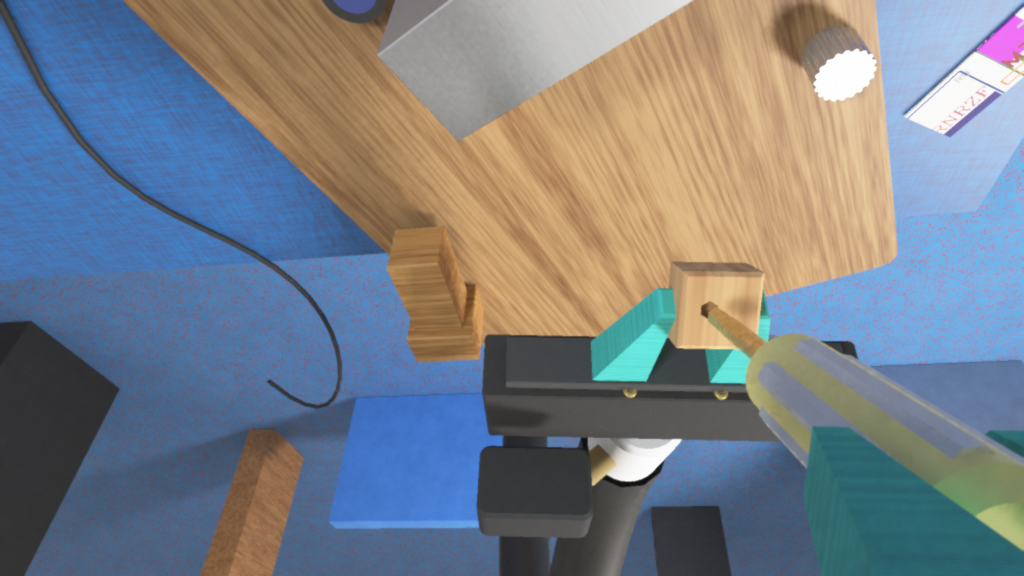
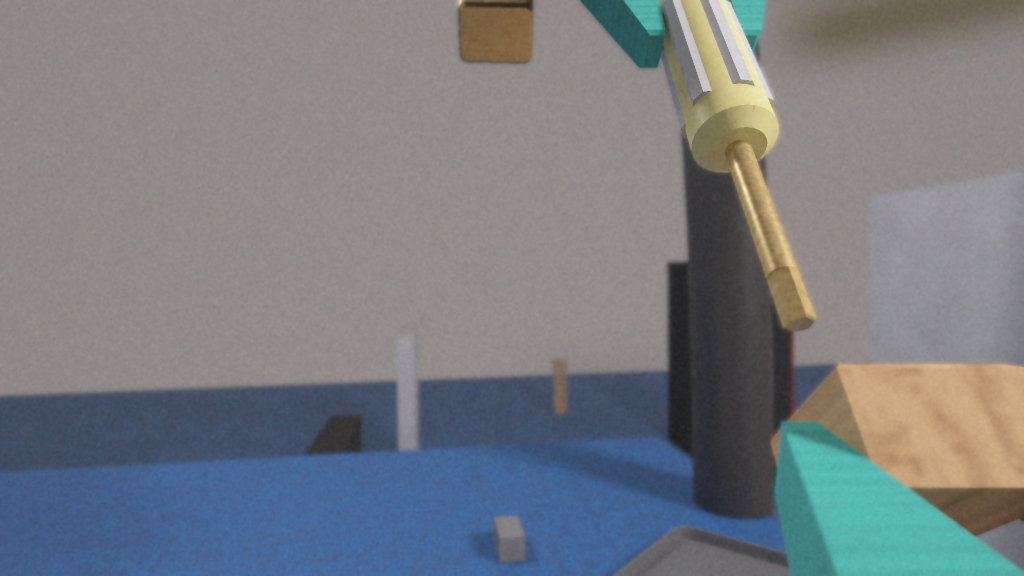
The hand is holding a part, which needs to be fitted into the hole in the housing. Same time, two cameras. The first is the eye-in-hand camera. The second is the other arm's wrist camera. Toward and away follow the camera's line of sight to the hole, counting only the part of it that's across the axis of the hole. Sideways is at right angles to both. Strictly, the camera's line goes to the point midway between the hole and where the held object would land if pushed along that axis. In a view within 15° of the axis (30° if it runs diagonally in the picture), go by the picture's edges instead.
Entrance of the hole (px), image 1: (709, 310)
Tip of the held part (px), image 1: (716, 316)
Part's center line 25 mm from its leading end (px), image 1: (750, 344)
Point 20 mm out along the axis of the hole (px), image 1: (732, 330)
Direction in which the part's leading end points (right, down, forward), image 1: [0.02, -0.21, 0.98]
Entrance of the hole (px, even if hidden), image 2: (854, 401)
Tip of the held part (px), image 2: (800, 324)
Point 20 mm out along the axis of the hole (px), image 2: (811, 287)
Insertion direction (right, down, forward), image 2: [0.00, 0.81, -0.59]
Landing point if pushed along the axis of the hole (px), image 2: (828, 408)
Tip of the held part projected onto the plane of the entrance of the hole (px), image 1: (700, 302)

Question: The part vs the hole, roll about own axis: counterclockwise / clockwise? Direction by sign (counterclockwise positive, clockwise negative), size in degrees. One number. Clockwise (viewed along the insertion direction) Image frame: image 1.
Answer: 0

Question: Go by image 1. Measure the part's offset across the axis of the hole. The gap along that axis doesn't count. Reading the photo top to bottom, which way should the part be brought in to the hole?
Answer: Toward the bottom

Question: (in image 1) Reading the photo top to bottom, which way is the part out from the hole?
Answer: Toward the top

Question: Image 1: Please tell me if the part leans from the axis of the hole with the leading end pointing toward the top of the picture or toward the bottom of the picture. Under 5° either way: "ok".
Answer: ok

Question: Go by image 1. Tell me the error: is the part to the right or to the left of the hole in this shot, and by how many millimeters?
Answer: To the left, 2.6 millimeters

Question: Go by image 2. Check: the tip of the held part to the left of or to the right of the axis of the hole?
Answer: Left

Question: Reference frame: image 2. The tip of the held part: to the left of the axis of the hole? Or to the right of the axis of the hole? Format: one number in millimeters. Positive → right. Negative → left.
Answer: -3.4
